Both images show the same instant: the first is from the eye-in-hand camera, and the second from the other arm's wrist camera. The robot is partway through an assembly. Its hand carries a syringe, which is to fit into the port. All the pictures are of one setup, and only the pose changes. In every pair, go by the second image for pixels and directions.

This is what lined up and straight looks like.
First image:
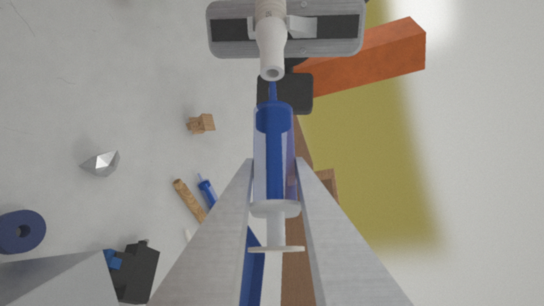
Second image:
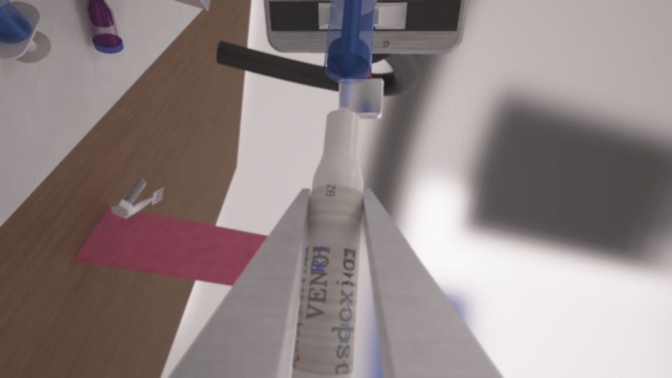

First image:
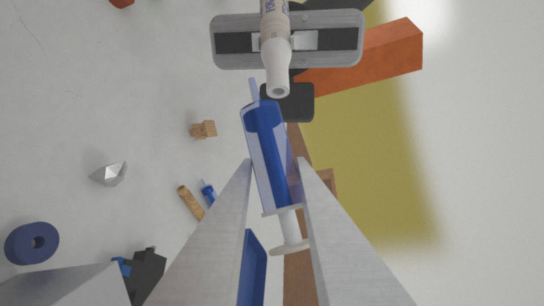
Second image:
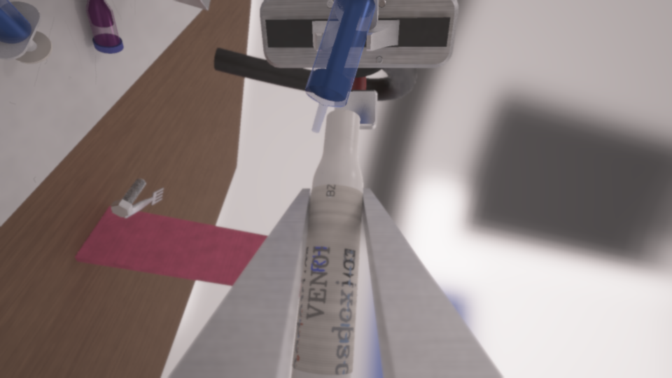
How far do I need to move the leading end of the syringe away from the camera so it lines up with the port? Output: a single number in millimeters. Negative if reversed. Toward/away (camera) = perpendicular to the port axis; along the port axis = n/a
-17.3
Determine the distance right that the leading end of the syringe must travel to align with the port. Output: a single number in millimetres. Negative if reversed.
10.3
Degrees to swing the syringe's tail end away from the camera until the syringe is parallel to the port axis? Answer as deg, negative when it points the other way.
10.1
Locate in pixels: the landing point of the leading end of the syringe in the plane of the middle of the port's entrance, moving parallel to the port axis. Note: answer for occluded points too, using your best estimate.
(314, 137)
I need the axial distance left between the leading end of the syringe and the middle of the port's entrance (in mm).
2.7 mm

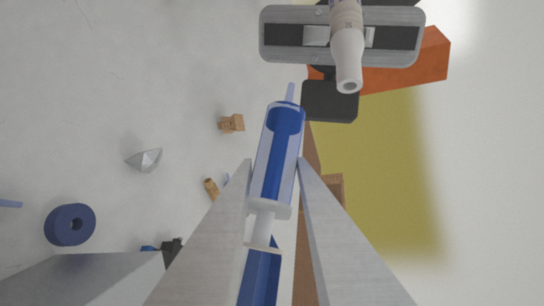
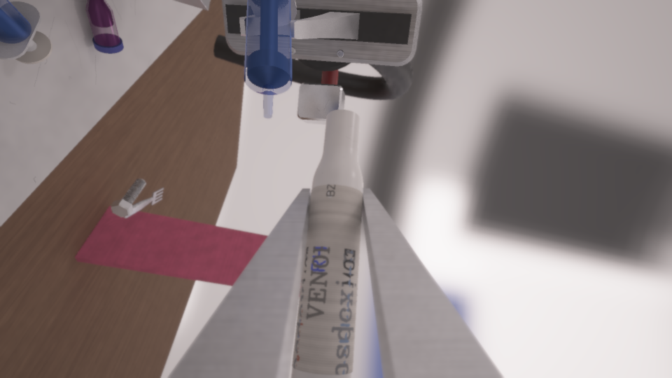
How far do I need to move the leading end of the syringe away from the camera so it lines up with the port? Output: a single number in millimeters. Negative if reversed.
-7.1
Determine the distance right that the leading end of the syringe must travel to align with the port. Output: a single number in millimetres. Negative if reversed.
27.7
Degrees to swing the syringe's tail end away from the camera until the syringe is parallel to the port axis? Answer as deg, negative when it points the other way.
-1.8
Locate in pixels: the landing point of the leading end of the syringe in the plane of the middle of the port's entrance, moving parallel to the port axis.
(267, 117)
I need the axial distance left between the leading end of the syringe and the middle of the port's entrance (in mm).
0.4 mm
